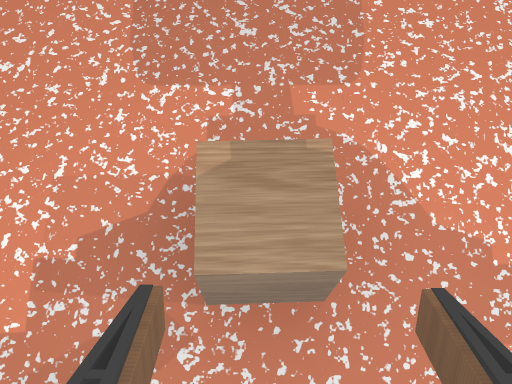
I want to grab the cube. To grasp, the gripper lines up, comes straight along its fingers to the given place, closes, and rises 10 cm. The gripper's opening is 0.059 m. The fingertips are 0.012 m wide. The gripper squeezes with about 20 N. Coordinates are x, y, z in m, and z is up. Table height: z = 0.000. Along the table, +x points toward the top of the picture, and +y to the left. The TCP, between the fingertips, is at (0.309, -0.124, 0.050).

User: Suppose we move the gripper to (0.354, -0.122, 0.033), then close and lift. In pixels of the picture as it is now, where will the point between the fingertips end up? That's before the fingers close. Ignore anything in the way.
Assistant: (276, 170)

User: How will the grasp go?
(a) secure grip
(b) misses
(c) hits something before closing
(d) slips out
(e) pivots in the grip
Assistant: a

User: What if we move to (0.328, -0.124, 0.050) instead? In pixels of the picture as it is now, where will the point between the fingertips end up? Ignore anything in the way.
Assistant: (289, 230)

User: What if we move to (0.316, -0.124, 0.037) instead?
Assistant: (286, 289)

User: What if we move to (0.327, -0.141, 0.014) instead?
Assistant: (335, 272)

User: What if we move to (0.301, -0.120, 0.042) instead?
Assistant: (273, 350)

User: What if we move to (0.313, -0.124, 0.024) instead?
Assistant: (283, 312)
